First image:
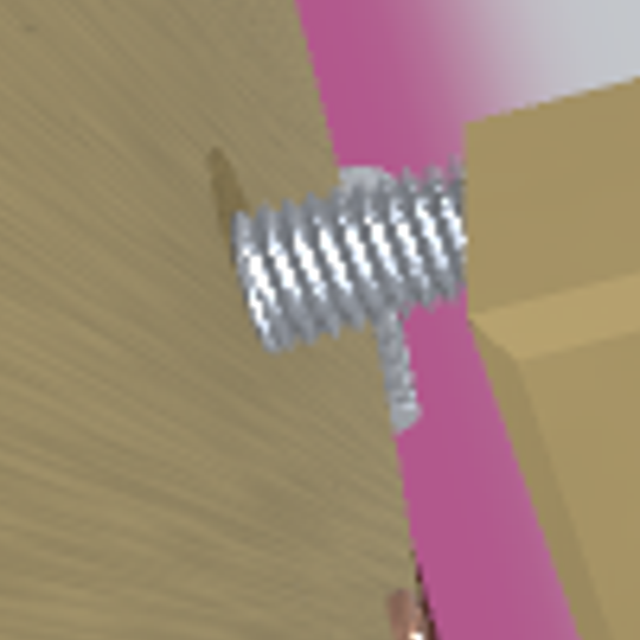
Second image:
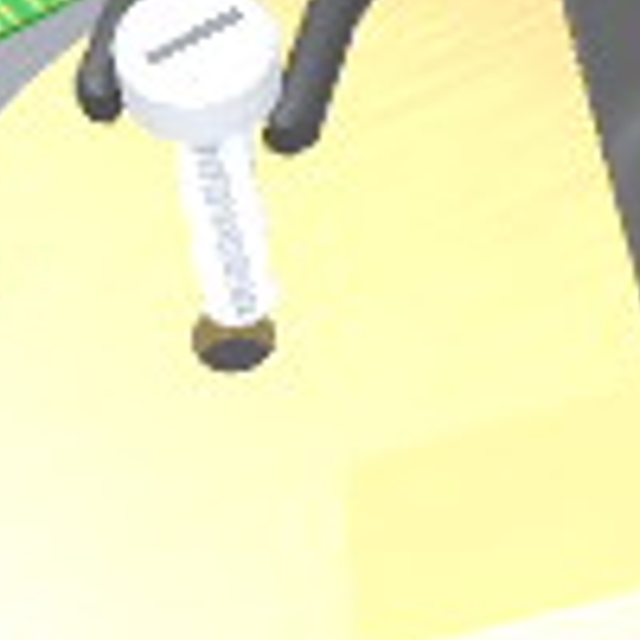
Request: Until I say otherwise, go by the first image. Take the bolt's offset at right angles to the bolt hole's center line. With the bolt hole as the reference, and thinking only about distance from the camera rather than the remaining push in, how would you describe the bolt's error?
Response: Closer to the camera than the target
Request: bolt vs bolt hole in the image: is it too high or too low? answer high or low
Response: low
